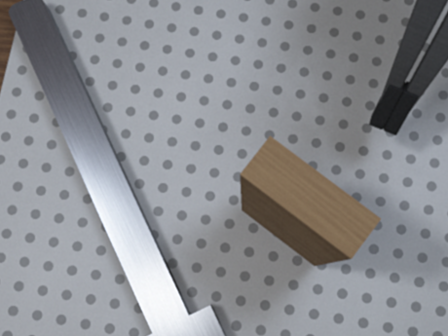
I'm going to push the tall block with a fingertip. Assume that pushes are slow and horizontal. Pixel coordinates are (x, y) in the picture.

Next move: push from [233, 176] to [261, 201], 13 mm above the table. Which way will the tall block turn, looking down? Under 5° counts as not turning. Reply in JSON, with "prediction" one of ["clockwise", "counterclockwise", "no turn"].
{"prediction": "no turn"}
